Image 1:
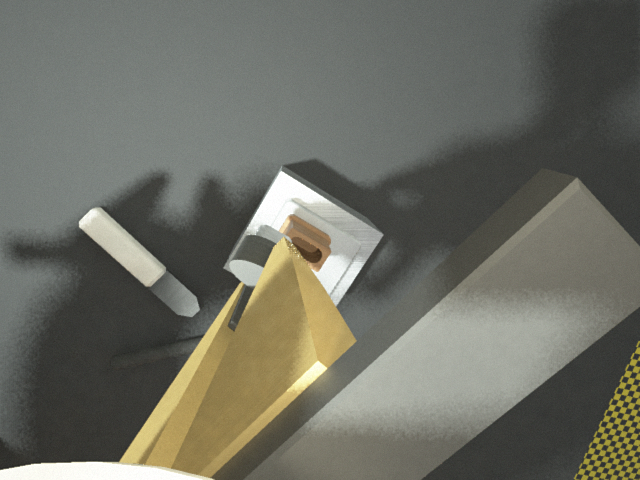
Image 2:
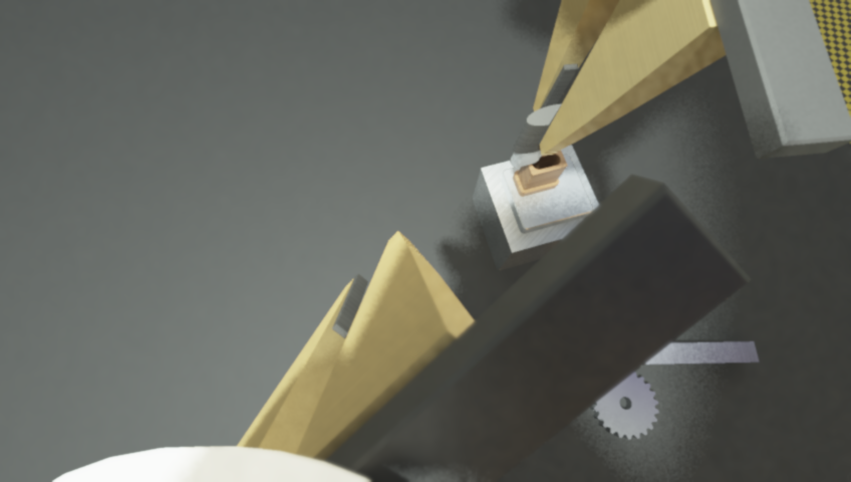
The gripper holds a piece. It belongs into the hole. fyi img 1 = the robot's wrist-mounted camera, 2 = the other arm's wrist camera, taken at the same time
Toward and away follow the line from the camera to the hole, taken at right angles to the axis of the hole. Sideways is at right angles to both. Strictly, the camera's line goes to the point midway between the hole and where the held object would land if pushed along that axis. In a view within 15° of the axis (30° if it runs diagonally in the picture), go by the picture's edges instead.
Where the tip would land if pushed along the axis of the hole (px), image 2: (520, 167)
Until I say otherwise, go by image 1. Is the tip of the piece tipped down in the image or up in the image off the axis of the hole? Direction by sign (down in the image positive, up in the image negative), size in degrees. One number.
-4
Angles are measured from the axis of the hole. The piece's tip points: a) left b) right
b
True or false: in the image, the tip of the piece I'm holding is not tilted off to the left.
True
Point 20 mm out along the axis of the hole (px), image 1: (307, 262)
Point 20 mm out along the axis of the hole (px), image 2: (557, 142)
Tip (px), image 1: (274, 237)
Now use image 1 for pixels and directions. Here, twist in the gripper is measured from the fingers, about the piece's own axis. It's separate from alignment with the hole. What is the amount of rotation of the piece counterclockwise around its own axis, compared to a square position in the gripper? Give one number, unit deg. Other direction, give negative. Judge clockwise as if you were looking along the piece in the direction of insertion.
11
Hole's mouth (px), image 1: (305, 250)
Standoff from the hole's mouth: 9.2 mm
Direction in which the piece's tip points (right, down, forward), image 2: [0.00, 0.21, 0.98]
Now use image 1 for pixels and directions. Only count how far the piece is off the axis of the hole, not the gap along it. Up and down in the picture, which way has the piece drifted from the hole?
Up
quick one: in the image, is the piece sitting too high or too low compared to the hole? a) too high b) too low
a
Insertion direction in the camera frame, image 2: [0.00, 0.31, 0.95]
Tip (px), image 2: (524, 160)
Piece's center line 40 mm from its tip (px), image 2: (545, 124)
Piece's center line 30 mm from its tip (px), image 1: (266, 260)
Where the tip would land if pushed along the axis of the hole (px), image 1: (275, 232)
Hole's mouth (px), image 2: (546, 161)
